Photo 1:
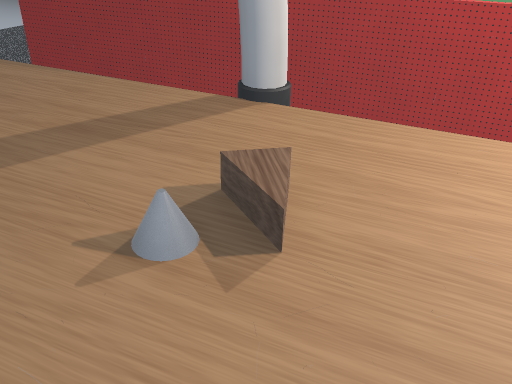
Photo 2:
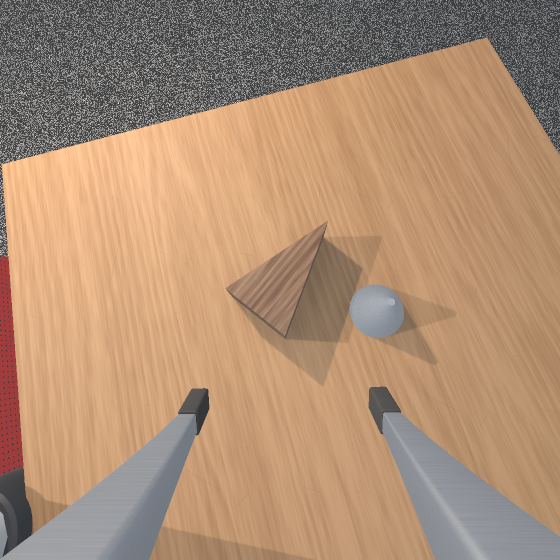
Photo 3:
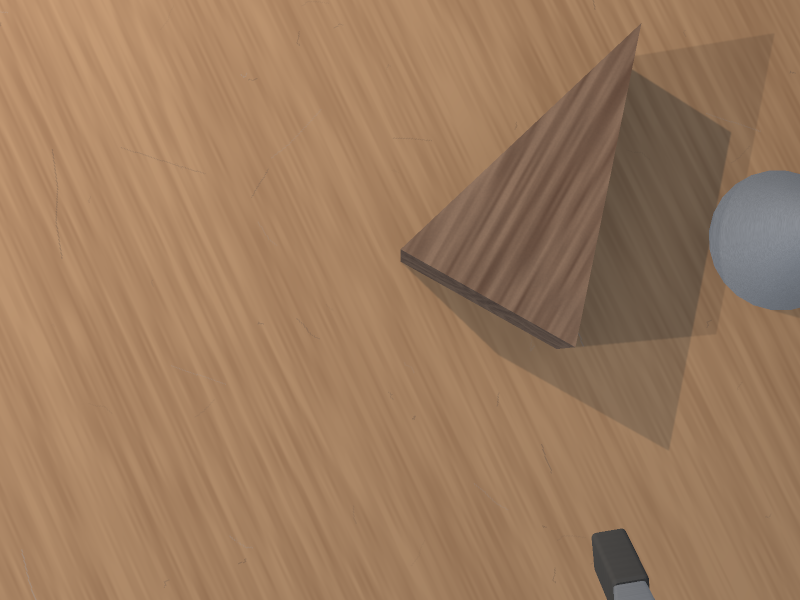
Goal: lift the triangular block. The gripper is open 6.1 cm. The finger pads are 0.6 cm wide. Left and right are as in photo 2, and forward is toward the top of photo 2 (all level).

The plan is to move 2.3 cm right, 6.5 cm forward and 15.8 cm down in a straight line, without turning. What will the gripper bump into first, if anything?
Nothing
